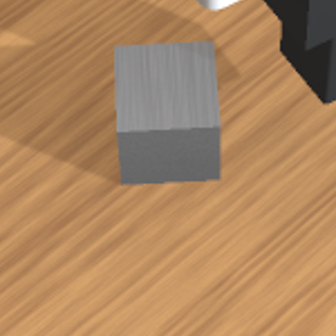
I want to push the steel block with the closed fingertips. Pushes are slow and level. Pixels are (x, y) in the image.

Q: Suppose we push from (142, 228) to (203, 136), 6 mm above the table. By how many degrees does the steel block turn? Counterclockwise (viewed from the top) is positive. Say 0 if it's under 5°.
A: 28
